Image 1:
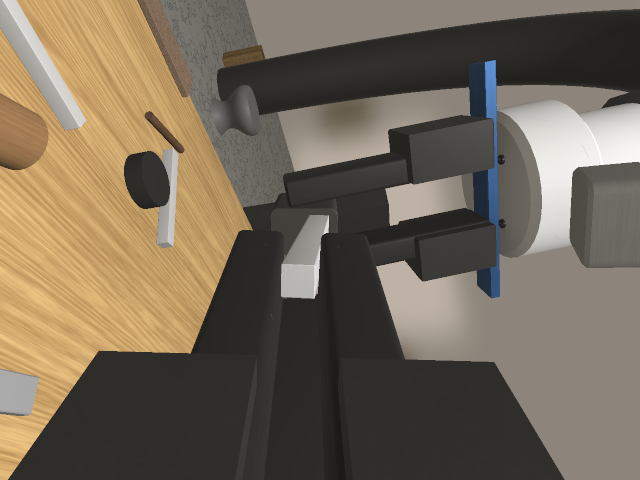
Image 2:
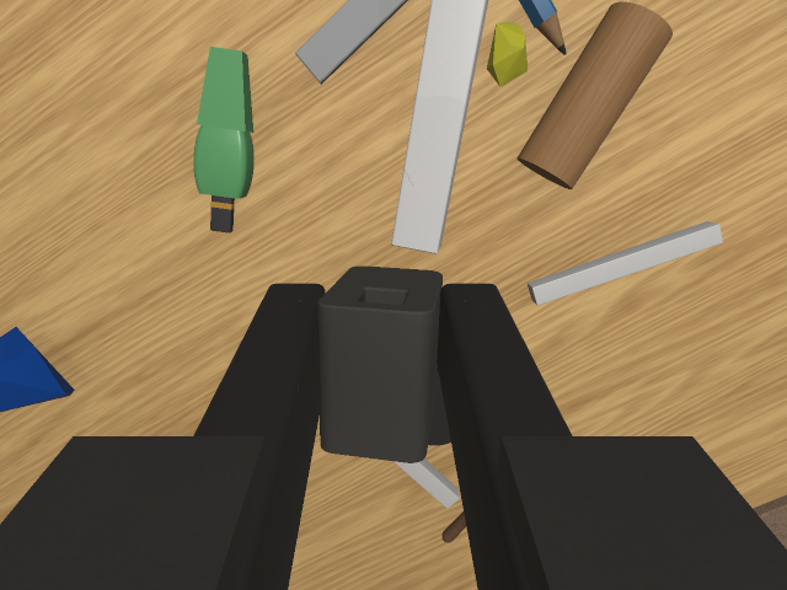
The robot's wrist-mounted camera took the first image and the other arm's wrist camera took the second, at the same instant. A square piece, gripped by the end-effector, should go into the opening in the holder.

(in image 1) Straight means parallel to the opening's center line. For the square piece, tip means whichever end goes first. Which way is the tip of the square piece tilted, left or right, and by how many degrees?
Right, 3.3 degrees

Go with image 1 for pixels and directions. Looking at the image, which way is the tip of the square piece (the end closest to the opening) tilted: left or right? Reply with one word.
right

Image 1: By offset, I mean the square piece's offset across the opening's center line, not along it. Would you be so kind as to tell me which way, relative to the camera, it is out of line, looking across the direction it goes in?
Toward the camera

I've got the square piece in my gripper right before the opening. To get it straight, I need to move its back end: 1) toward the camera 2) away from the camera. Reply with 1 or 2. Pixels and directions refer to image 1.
2

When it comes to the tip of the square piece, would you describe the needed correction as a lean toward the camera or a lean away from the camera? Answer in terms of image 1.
Toward
